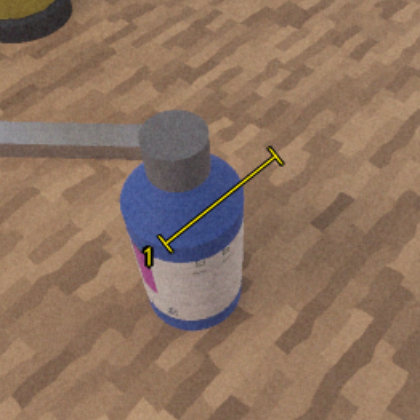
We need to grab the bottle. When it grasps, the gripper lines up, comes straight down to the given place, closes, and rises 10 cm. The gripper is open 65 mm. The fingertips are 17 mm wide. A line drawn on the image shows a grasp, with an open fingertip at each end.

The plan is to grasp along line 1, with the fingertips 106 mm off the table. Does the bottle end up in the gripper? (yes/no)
no
